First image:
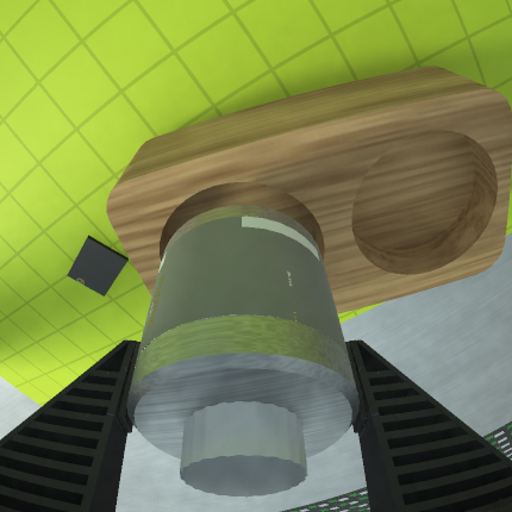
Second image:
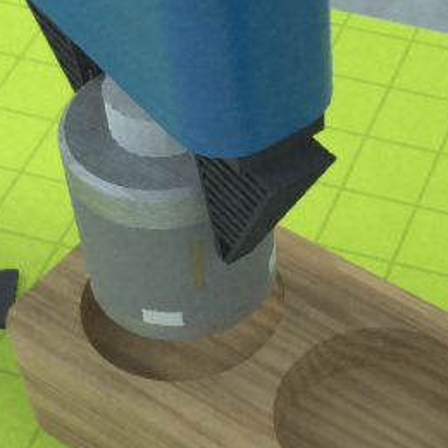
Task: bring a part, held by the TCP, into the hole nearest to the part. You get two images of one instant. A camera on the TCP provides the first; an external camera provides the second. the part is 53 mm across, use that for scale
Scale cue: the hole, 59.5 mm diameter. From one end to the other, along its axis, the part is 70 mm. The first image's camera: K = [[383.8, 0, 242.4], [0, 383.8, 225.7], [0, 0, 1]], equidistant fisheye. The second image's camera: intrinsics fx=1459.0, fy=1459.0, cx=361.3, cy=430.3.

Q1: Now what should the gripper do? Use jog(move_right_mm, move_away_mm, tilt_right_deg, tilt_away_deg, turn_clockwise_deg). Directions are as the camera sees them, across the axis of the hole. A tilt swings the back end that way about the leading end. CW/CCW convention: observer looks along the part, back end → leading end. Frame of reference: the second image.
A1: jog(-1.8, -0.9, 0, 0, 0)
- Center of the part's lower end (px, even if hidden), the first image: [242, 272]
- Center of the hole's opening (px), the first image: [241, 257]
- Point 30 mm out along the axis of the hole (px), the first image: [241, 318]
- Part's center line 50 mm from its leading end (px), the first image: [243, 403]
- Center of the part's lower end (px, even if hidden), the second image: [184, 272]
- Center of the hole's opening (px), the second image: [182, 300]
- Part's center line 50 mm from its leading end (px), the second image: [164, 143]
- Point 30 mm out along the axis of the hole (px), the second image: [170, 228]
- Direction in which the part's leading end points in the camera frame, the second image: [0.00, 0.58, 0.82]
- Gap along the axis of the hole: 10.7 mm
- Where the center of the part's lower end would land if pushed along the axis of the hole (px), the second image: [188, 297]
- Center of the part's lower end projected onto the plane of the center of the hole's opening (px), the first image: [242, 253]
